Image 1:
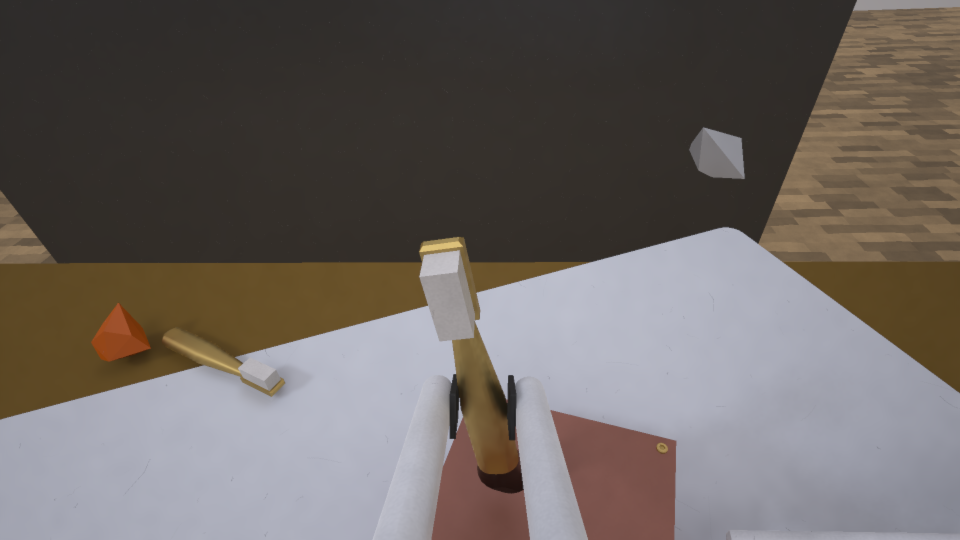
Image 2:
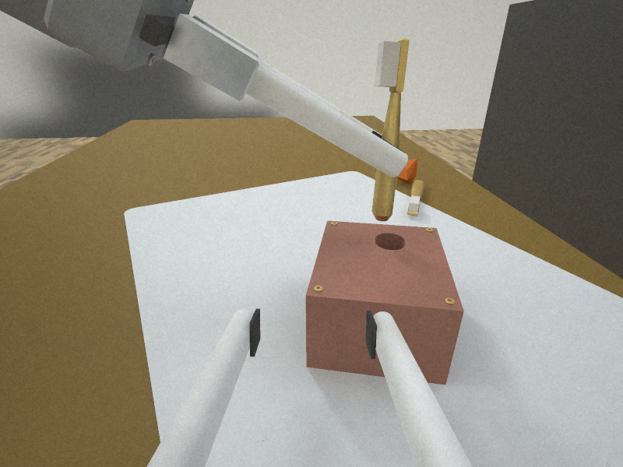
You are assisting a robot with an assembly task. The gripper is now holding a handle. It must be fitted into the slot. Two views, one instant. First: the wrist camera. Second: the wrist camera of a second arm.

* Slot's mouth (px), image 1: [505, 469]
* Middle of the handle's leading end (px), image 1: [499, 465]
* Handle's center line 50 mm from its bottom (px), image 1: [475, 373]
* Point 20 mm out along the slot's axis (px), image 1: [504, 441]
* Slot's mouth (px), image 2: [390, 241]
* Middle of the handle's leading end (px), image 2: [381, 219]
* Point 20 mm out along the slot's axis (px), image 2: [393, 212]
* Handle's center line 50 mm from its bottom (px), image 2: [390, 134]
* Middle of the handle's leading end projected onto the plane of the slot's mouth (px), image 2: [379, 240]
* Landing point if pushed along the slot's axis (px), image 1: [500, 485]
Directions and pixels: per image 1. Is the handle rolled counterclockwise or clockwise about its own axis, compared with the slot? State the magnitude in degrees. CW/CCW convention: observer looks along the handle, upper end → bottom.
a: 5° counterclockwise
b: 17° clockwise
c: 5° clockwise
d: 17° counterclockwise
d
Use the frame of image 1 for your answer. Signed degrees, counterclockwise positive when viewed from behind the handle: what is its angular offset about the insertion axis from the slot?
+17
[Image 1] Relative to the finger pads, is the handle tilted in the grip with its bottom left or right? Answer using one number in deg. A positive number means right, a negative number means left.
10
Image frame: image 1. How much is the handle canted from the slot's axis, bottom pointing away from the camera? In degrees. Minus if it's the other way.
-4
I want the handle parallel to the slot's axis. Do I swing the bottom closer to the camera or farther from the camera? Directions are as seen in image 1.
Farther
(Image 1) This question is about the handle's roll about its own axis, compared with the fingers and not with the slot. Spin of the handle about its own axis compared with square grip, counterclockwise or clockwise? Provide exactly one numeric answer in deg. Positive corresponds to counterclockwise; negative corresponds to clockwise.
0
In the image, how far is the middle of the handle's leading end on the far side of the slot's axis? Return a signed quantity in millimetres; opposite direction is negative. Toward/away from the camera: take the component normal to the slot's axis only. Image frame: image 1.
-6.5
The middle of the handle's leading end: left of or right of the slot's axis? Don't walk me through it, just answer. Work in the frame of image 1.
Left
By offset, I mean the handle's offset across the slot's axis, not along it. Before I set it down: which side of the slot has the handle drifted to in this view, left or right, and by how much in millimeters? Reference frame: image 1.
Left, 2.1 millimeters
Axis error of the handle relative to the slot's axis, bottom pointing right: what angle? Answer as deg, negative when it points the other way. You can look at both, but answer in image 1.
7
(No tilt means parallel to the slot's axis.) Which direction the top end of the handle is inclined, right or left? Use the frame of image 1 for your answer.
It is inclined to the left.
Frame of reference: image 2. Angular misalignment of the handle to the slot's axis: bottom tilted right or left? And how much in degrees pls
Left, 1°
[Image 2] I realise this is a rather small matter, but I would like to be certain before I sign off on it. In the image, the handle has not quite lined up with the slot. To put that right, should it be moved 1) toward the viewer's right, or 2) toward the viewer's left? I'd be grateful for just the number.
1
